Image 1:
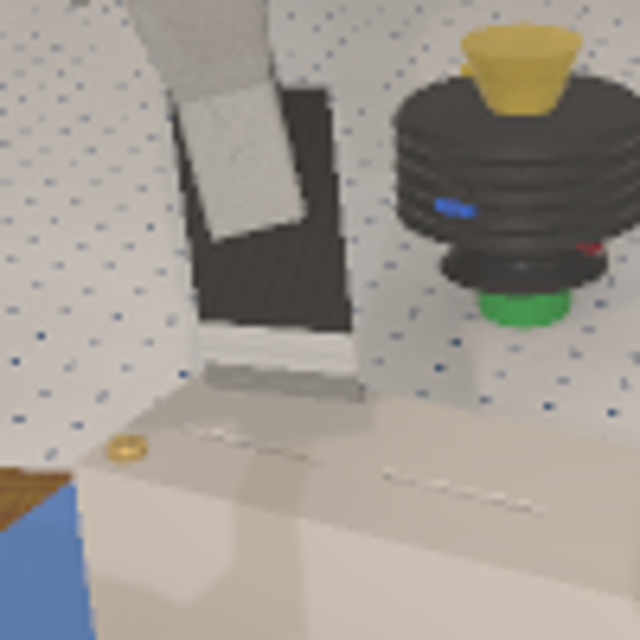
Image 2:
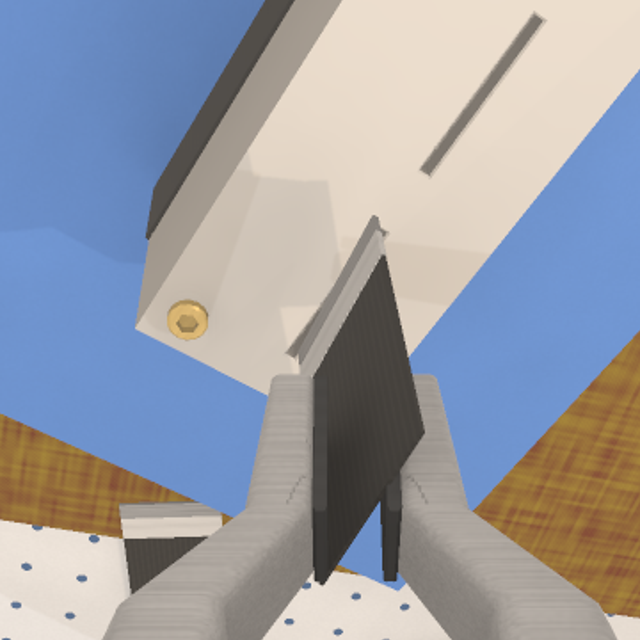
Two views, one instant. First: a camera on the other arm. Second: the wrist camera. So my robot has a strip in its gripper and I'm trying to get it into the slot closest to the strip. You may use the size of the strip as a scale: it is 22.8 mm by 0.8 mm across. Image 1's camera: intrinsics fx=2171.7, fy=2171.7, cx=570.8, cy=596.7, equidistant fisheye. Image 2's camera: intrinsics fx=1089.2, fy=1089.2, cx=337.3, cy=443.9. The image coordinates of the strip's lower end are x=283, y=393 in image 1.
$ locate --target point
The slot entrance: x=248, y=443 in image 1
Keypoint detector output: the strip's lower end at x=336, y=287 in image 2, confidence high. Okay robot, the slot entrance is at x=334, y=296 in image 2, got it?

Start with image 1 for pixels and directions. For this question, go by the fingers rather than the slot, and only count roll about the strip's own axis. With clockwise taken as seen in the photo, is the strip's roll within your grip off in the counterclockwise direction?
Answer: No
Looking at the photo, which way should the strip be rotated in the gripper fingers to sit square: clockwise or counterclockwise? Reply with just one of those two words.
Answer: counterclockwise
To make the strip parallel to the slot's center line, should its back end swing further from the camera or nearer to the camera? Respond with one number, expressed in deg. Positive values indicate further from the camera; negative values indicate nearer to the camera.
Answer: 0.5
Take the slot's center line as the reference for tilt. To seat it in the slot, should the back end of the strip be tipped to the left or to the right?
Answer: right
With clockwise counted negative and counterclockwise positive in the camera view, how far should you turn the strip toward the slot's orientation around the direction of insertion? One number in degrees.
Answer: -8.0°
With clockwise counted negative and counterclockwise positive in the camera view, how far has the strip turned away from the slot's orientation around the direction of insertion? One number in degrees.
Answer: +8.0°
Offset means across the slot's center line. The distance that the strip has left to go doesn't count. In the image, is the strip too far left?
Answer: No
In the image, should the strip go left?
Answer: Yes
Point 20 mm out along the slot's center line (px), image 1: x=237, y=309
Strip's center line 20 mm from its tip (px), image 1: x=266, y=258
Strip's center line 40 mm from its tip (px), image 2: x=365, y=485
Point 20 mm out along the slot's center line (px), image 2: x=345, y=372
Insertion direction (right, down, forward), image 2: [-0.07, -0.59, 0.80]
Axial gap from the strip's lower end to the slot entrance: 7.0 mm
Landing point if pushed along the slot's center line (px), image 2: x=333, y=262
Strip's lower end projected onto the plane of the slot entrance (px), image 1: x=286, y=440
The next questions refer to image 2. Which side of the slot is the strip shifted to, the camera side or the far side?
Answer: The camera side, 5.2 mm.
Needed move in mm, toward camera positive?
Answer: -5.2 mm
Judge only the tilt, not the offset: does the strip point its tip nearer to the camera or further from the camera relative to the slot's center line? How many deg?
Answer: Nearer, 2.8°
